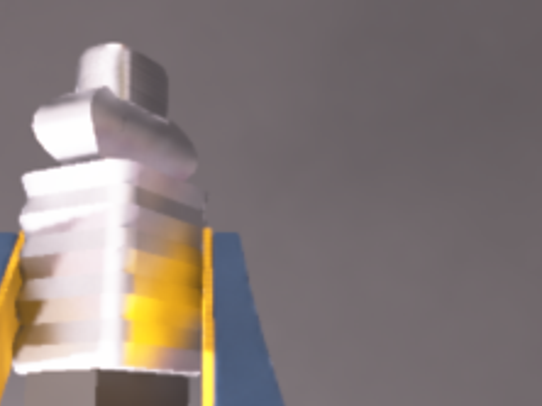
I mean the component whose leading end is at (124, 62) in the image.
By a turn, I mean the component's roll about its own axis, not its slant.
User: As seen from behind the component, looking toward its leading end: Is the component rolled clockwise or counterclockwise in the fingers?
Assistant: counterclockwise

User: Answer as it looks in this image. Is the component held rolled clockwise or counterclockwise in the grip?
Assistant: counterclockwise
